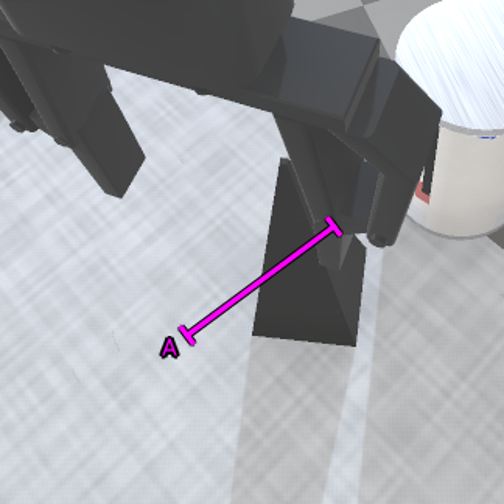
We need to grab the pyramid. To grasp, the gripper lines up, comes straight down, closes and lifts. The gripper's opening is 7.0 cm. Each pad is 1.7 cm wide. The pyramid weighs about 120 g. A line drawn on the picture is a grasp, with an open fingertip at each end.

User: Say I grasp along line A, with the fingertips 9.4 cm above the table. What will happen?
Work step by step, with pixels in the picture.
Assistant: Open fingertips: [187, 335] and [333, 226]
Way in: clear.
The fingers overlap it by 1.7 cm from their tips.
They only catch its edge, so the first finger pushes it aside.
Answer: A finger catches its edge, and pushes it aside.
